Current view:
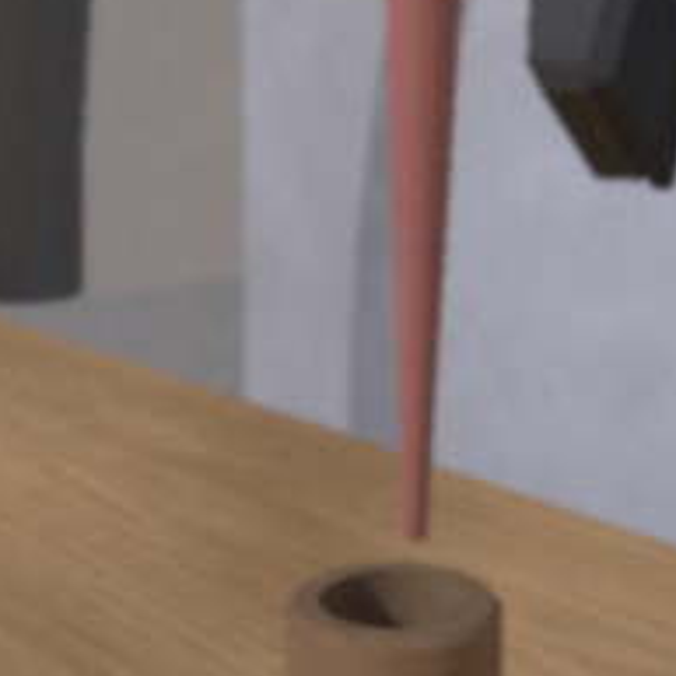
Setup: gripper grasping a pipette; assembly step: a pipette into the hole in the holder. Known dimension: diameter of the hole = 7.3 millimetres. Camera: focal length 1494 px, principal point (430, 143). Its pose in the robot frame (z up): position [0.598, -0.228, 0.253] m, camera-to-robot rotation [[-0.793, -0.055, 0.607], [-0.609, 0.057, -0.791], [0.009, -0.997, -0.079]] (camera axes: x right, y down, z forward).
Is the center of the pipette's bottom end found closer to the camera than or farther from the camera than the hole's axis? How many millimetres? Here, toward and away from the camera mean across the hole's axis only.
0 mm
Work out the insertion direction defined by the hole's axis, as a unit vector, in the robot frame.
[0.00, 0.00, -1.00]
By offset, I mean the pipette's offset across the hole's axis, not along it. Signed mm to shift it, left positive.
1 mm
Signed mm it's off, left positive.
-1 mm
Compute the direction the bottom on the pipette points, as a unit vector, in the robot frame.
[0.04, -0.04, -1.00]
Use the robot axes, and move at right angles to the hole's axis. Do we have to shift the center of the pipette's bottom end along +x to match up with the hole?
yes
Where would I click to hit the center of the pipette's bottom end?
(414, 536)
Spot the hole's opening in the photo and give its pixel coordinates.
(394, 598)
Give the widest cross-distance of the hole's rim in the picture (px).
151 px
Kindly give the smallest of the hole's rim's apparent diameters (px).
58 px
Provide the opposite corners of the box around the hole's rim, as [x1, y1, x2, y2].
[318, 570, 469, 628]
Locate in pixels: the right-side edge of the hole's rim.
(469, 598)
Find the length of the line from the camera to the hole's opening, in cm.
7.5 cm
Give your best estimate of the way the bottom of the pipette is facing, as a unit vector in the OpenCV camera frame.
[-0.02, 0.99, 0.13]
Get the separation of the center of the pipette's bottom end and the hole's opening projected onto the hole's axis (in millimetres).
3 mm
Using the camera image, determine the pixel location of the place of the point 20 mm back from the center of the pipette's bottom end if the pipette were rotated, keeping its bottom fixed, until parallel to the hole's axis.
(418, 122)
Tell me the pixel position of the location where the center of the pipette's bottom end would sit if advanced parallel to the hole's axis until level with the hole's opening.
(414, 598)
